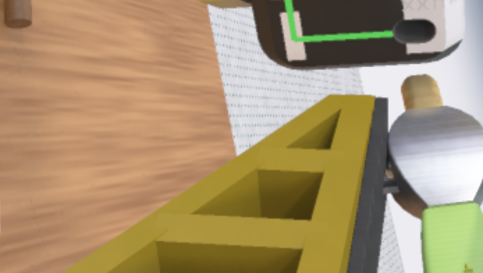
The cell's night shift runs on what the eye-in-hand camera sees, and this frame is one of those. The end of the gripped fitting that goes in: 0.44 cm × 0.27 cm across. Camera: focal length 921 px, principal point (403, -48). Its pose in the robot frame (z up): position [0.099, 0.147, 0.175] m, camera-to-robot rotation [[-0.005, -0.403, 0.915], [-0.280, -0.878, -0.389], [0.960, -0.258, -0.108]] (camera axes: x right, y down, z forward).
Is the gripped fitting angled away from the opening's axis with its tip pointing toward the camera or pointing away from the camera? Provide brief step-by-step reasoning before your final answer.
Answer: If it were straight, the gripped fitting would be seen about 39° from end-on
It's seen about 45° from end-on
Its tail end leans 45 - 39 = 6° away from the camera, so its tip points toward the camera
Final answer: Toward

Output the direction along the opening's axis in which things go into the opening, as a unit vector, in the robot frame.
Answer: [0.99, 0.12, 0.04]

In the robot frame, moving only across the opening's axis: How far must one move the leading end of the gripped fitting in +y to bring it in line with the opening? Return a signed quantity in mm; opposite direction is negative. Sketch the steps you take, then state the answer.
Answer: Move right ≈ -0.2 mm, along [0.00, -0.25, 0.97]
Move away from the camera ≈ -1.1 mm, along [0.13, -0.96, -0.25]
y: -0.2 × -0.25 + -1.1 × -0.96 = 1.1 mm
Final answer: 1.1

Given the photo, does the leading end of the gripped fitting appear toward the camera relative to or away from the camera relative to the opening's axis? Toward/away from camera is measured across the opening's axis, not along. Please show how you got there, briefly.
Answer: Tip at (417, 81), opening at (414, 31)
Gap along the axis ≈ 8.3 mm
Pushed straight in, it lands at (416, 38)
Its miss has a component of 7.2 px away from the camera
Scale that way ≈ 6.54 px/mm
Offset = 7.2 / 6.54 = 1.1 mm
Final answer: Away

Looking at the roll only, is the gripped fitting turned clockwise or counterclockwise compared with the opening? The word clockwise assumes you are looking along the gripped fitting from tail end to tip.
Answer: Clockwise

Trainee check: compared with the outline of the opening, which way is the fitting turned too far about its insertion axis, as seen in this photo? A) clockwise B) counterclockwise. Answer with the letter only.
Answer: A

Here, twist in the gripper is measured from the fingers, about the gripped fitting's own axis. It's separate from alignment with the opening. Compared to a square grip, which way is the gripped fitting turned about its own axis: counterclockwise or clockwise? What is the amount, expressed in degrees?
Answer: Clockwise, 1 deg

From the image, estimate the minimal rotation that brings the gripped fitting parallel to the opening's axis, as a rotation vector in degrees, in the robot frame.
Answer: [1, -7, -7]

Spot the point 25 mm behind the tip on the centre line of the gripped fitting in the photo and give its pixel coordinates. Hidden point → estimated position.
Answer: (463, 264)

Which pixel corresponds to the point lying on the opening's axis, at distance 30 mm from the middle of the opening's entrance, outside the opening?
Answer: (419, 217)

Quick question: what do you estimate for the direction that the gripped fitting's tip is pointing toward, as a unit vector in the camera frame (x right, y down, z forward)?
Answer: [-0.16, -0.58, 0.80]

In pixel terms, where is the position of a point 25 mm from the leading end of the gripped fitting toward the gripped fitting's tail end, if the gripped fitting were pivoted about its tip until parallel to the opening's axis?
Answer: (422, 252)

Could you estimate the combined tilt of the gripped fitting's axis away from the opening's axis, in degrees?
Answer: 10 deg
